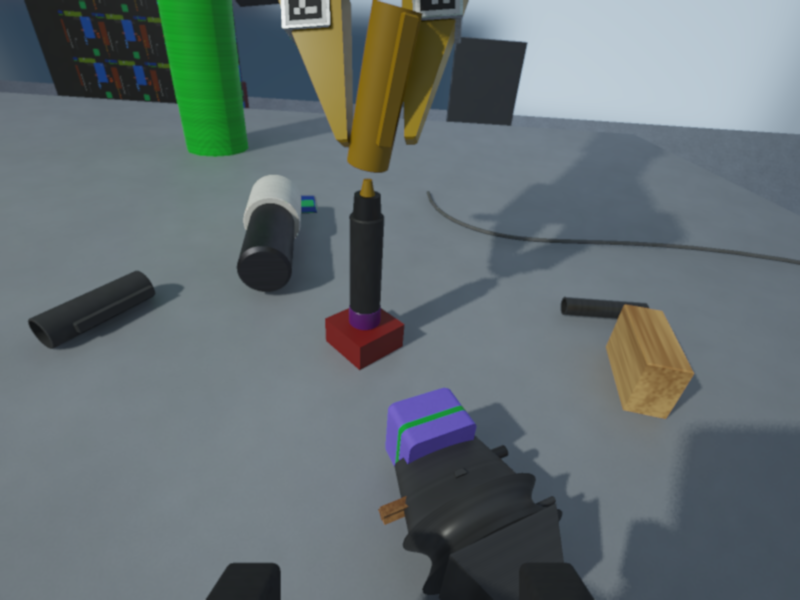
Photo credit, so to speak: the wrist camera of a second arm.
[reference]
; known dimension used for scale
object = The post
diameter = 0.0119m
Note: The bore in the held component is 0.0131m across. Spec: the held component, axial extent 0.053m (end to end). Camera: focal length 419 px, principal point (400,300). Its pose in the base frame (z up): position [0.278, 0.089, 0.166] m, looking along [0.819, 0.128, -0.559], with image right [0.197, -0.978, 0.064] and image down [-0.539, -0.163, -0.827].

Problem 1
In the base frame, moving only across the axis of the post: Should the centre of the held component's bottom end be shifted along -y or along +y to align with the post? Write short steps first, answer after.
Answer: Move right ≈ 0.2 mm, along [0.25, -0.97, 0.00]
Move farther from the camera ≈ -6.2 mm, along [0.97, 0.25, 0.00]
y: 0.2 × -0.97 + -6.2 × 0.25 = -1.7 mm
Final answer: -y
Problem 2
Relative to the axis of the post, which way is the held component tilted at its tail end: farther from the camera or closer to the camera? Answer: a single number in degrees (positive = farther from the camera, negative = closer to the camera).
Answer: -2
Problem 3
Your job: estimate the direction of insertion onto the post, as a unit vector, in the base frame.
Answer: [0.00, 0.00, -1.00]
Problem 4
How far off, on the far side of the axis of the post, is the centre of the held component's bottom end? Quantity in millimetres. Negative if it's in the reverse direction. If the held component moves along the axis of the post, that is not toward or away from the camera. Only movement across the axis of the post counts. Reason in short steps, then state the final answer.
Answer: Lower end at (367,164), post at (367,179)
Gap along the axis ≈ 3.9 mm
Pushed straight on, it lands at (367,174)
Its miss has a component of 5.0 px farther from the camera
Scale that way ≈ 0.81 px/mm
Offset = 5.0 / 0.81 = 6.2 mm
Final answer: 6.2
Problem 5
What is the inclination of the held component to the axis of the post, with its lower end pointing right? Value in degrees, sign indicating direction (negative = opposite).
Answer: -9
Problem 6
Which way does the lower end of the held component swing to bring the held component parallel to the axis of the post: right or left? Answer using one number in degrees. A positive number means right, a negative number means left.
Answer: 9
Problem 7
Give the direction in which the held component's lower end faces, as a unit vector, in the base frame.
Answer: [-0.01, 0.17, -0.99]
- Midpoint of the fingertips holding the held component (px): (377,143)
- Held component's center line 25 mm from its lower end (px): (380,97)
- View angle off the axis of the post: 72°
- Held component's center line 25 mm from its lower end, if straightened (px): (369,95)
